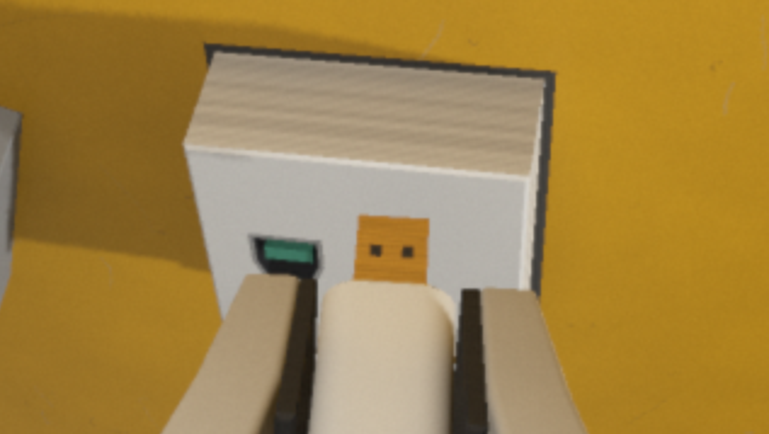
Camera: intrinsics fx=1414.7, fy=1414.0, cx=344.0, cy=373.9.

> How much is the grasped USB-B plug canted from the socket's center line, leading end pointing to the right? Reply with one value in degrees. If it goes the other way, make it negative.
-6
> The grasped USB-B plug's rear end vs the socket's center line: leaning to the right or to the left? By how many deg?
Right, 6°
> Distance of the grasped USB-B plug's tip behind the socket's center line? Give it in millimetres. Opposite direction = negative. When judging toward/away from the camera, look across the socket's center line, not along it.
-21.6
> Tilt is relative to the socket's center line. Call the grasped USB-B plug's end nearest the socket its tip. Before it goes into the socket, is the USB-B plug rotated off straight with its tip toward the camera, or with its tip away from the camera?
It's rotated with its tip away from the camera.
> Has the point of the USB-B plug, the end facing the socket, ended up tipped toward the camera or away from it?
Away from it
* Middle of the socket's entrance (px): (287, 259)
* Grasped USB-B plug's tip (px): (392, 237)
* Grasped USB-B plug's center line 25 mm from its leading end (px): (382, 409)
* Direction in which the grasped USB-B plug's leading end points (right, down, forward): [0.06, -0.77, 0.63]
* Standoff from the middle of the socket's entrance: 10.2 mm
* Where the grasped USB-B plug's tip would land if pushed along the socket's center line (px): (406, 173)
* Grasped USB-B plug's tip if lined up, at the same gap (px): (271, 320)
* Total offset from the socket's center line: 24.6 mm
